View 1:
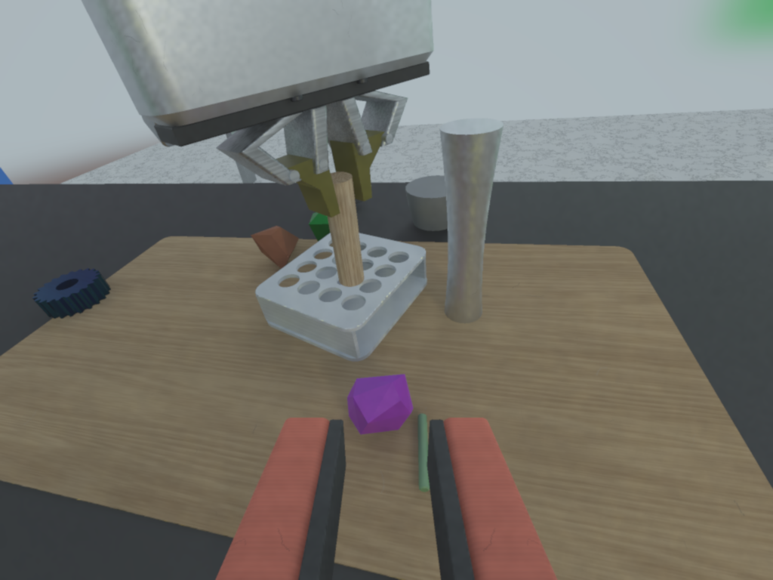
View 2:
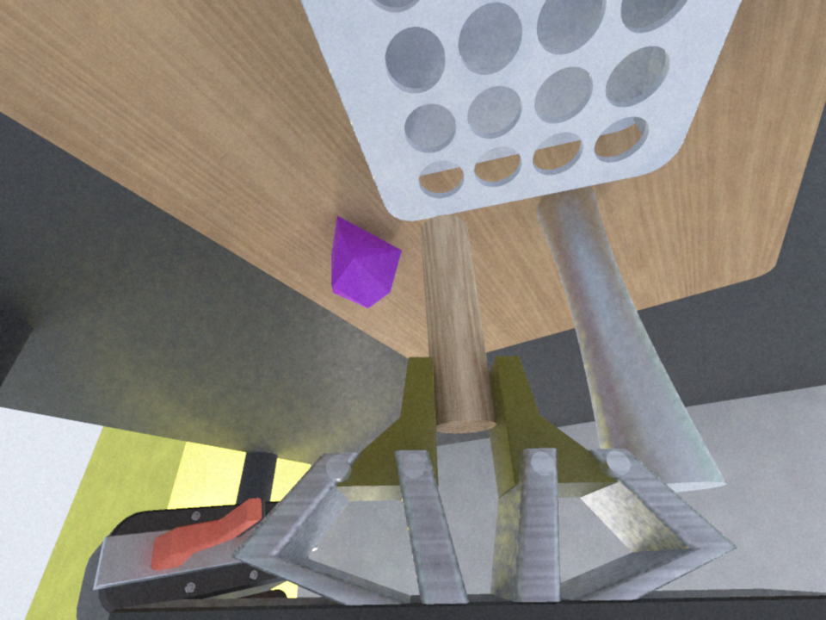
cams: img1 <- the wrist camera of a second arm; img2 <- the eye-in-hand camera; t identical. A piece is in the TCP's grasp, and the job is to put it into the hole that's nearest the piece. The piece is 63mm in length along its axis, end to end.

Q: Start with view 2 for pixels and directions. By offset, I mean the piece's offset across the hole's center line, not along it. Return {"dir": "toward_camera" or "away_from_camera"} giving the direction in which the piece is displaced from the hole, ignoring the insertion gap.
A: {"dir": "away_from_camera"}
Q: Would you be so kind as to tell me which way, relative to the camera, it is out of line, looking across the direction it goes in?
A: Away from the camera
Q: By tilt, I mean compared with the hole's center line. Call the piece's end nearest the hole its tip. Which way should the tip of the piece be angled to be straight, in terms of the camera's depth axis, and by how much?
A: Away from the camera, 3°
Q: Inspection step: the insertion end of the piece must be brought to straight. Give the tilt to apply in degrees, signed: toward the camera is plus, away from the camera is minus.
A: -3°
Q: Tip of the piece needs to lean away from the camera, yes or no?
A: Yes
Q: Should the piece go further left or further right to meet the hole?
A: right
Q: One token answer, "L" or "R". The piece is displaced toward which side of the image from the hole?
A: L
